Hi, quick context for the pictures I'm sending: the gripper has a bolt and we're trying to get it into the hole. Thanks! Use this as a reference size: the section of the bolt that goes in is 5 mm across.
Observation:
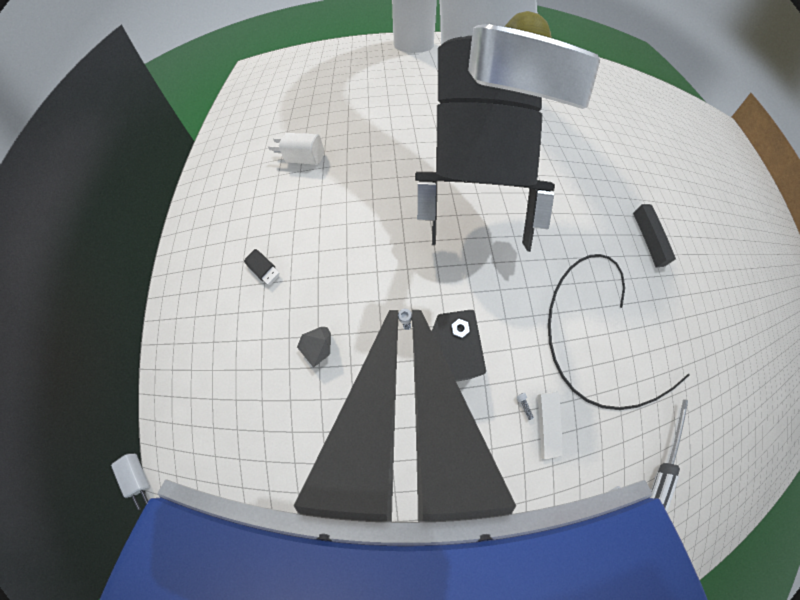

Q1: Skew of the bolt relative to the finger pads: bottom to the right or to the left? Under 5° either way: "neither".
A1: neither

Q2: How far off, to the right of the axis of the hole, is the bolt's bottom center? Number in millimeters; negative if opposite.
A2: -34

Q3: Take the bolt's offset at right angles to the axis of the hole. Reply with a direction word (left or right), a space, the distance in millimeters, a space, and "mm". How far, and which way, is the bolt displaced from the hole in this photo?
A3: left 34 mm

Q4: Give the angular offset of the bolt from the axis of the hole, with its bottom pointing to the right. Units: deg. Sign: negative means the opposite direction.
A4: 4

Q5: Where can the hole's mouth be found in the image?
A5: (460, 328)

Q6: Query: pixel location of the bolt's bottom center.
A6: (407, 326)

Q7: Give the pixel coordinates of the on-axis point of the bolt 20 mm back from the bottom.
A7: (405, 316)

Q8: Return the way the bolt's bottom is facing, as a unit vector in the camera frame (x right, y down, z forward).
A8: [0.08, 0.37, 0.93]

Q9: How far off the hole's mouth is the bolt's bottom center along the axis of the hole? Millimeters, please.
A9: 6 mm

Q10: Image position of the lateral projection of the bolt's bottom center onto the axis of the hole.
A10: (462, 325)

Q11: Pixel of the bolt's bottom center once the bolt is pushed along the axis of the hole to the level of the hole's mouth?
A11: (407, 328)
